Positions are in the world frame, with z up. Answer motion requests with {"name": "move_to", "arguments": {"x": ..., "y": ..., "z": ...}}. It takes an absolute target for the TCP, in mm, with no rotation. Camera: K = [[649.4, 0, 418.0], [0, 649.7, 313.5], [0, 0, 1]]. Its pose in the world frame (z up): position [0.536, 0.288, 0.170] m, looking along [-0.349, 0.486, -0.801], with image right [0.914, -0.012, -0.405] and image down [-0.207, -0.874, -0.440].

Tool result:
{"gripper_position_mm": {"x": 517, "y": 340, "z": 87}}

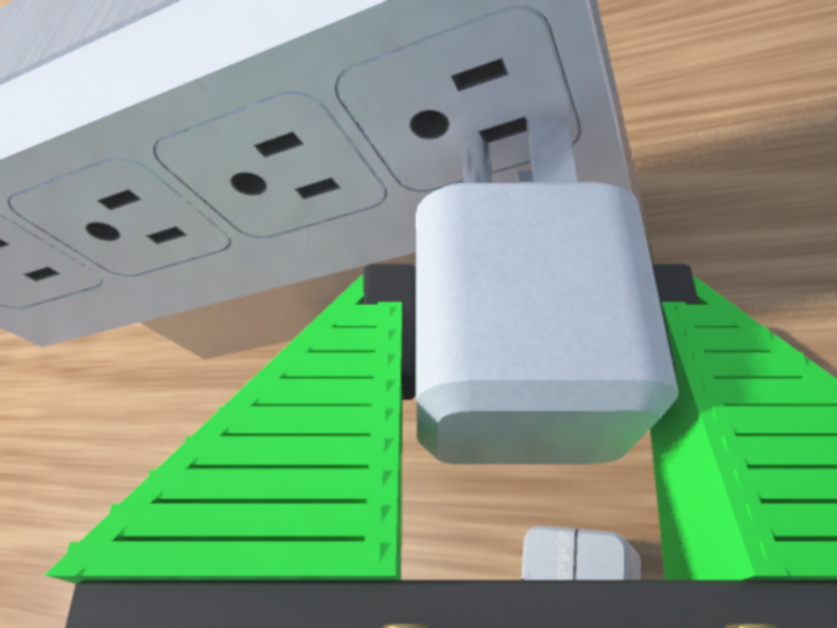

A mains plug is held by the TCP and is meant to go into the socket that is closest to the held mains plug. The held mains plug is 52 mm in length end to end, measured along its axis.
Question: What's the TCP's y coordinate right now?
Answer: 340 mm
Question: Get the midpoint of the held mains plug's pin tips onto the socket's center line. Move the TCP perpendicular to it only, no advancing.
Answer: {"name": "move_to", "arguments": {"x": 512, "y": 340, "z": 96}}
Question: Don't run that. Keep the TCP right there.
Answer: {"name": "move_to", "arguments": {"x": 517, "y": 340, "z": 87}}
